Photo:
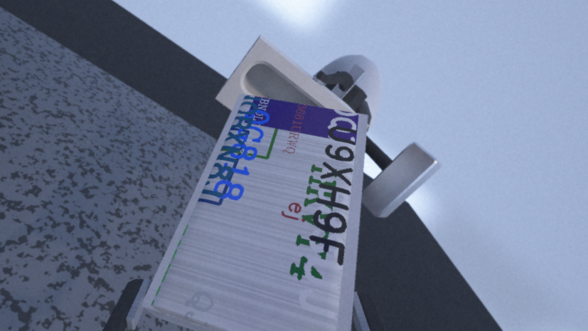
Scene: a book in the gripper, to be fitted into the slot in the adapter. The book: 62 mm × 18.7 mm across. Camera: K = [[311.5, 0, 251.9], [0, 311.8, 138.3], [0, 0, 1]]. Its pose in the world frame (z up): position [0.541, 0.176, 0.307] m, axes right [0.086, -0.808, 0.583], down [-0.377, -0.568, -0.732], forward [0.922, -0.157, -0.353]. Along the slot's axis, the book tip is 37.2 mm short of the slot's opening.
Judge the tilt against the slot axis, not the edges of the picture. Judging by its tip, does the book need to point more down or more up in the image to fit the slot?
down

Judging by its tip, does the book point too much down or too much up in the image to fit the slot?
up

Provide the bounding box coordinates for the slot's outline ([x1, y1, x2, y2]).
[243, 64, 332, 139]

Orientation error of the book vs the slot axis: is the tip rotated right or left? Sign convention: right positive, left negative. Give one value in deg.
15

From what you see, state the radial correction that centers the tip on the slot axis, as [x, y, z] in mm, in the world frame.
[-0.2, -0.1, -3.4]

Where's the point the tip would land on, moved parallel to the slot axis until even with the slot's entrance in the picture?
[292, 98]

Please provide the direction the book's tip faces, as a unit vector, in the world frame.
[0.87, 0.10, 0.49]

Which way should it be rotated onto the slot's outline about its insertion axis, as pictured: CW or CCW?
CW

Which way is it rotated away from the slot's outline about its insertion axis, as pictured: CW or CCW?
CCW

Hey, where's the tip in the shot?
[298, 116]

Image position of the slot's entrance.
[288, 103]

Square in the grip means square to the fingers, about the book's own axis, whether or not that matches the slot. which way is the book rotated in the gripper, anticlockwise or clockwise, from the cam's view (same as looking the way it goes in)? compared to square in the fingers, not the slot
anticlockwise

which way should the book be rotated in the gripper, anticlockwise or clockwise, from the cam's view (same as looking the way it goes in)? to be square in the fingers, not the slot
clockwise

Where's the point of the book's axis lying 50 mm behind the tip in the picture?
[274, 204]

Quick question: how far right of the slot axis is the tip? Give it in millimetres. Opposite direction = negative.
2

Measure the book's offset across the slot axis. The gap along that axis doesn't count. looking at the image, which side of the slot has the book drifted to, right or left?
right

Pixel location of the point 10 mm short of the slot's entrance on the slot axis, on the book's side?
[290, 107]

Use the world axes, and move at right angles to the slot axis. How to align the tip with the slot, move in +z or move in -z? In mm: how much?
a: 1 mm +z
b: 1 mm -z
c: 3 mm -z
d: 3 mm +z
c

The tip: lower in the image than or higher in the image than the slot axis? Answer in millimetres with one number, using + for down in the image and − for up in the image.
-3

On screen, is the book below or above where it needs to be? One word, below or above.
above

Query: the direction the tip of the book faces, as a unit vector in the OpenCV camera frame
[0.28, -0.74, 0.61]
